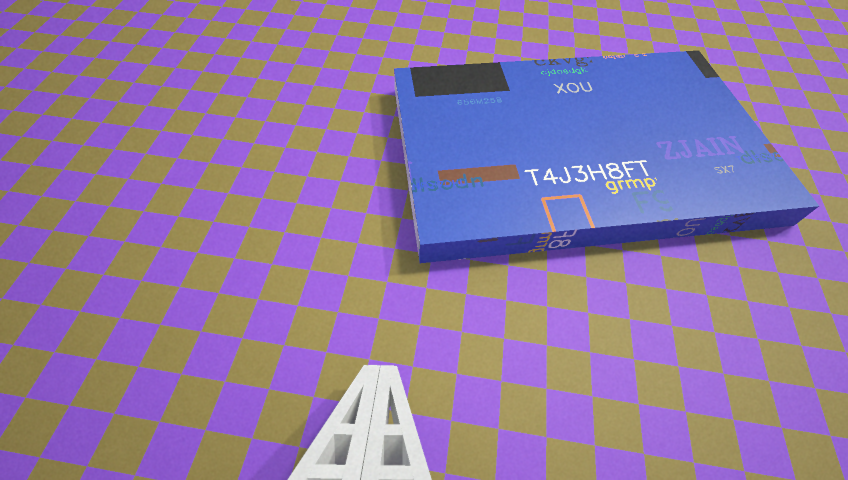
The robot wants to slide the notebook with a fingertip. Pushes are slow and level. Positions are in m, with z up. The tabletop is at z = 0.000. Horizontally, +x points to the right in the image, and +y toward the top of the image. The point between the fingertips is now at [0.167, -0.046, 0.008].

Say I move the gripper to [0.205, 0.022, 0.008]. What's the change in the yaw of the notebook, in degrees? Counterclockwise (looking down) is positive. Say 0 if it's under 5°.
-12

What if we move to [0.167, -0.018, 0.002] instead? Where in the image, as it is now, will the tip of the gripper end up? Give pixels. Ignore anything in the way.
[385, 293]

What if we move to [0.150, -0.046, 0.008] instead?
[322, 372]

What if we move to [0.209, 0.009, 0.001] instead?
[498, 232]

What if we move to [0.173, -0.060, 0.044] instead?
[394, 387]
